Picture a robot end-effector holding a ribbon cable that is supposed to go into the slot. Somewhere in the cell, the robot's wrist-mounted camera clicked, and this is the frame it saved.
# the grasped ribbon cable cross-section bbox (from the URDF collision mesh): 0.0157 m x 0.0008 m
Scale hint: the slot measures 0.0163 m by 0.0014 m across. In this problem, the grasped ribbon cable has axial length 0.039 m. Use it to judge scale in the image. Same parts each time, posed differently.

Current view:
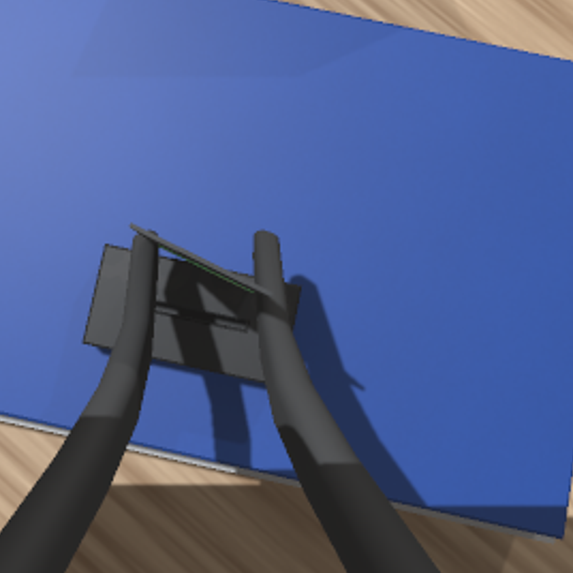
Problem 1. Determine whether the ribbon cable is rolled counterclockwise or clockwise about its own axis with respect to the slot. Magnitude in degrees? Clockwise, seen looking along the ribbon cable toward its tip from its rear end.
Clockwise, 14 degrees
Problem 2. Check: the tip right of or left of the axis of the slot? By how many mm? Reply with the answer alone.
Right, 1 mm
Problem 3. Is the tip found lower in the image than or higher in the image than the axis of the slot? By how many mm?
Higher, 7 mm
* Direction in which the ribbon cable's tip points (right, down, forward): [0.00, 0.14, 0.99]
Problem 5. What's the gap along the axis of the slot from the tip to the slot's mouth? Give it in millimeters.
Hard to tell when looking along the axis: about 0 to 7 mm. A look from the side would settle it.

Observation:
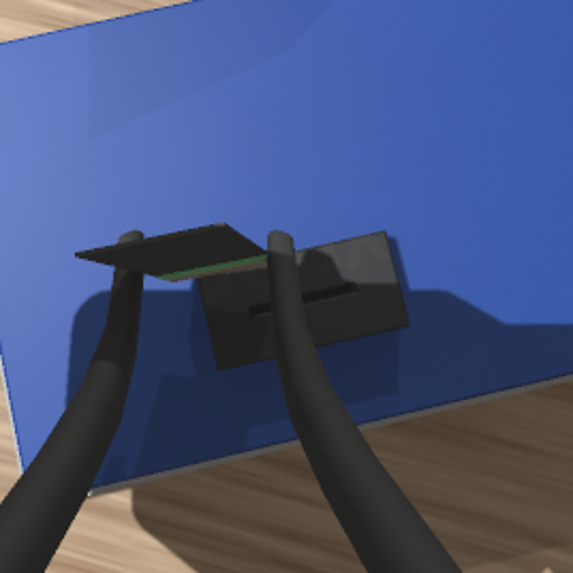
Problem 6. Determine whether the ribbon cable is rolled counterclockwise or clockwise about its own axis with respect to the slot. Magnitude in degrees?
Clockwise, 3 degrees
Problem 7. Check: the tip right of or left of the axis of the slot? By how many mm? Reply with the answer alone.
Left, 12 mm
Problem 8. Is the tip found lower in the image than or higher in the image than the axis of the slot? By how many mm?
Higher, 4 mm
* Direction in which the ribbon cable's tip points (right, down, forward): [0.21, 0.20, 0.96]
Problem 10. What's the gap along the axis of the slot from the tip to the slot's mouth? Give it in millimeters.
Hard to tell when looking along the axis: about 0 to 11 mm. A look from the side would settle it.
